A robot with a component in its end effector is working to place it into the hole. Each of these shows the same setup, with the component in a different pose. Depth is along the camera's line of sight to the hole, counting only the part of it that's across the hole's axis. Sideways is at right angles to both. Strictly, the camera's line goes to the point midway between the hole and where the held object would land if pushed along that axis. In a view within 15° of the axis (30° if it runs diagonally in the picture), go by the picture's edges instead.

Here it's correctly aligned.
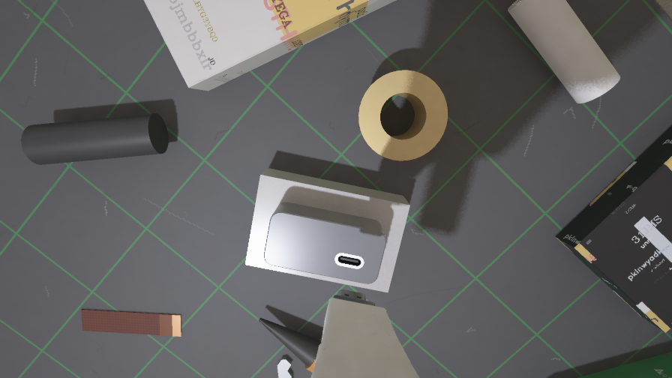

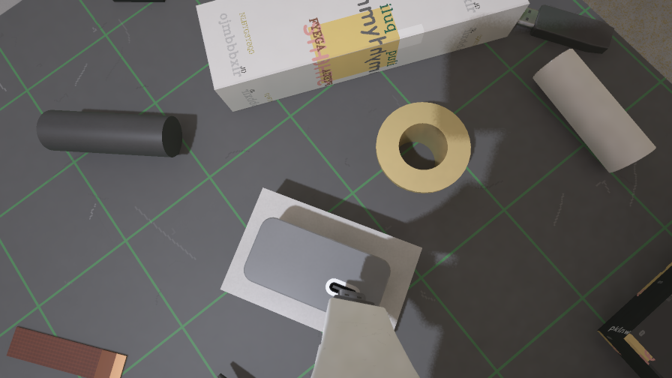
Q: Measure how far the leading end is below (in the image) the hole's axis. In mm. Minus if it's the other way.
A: 1.1
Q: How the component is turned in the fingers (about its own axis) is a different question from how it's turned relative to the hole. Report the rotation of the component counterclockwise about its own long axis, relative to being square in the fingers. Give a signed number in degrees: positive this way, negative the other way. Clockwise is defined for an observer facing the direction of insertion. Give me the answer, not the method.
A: -1
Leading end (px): [351, 294]
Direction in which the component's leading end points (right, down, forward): [0.01, -0.20, 0.98]

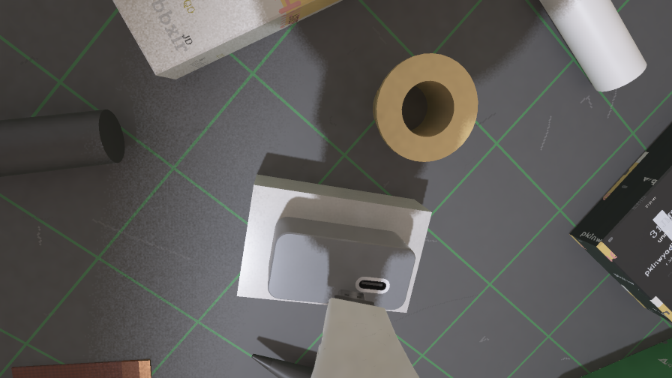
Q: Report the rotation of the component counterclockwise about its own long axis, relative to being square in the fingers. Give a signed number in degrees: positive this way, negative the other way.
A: 0
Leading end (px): [351, 294]
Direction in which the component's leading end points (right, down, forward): [0.01, -0.20, 0.98]

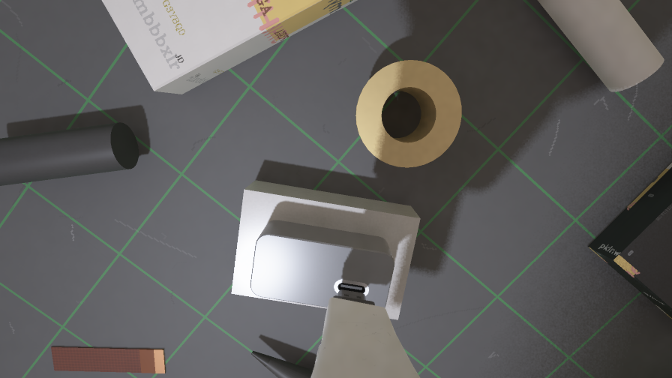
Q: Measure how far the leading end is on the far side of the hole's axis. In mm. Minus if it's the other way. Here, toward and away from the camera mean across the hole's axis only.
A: 0.0
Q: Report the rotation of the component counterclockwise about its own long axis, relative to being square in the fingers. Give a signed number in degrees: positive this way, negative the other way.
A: 2
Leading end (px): [351, 294]
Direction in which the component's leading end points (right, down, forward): [0.01, -0.20, 0.98]

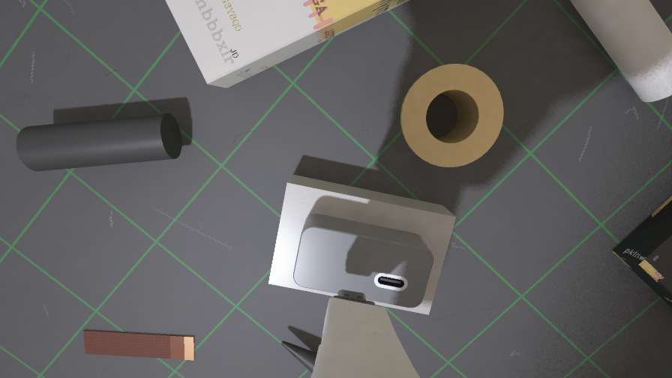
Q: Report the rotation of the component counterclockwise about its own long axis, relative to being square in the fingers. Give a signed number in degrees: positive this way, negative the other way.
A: 2
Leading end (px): [351, 294]
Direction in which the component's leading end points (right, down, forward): [0.01, -0.20, 0.98]

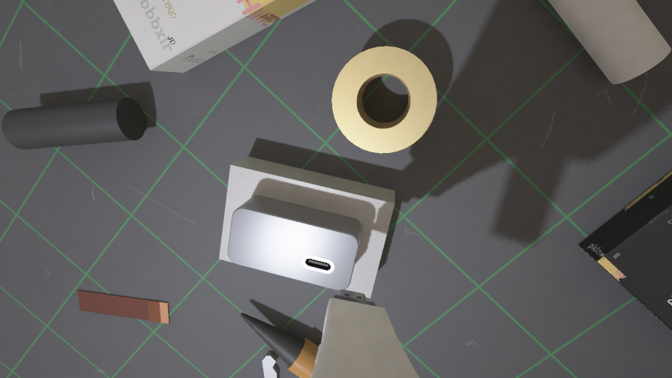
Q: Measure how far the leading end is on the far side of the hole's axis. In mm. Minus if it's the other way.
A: 0.0
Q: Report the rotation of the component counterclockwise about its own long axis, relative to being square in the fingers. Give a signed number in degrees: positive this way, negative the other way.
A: 0
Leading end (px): [351, 294]
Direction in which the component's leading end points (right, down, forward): [0.01, -0.20, 0.98]
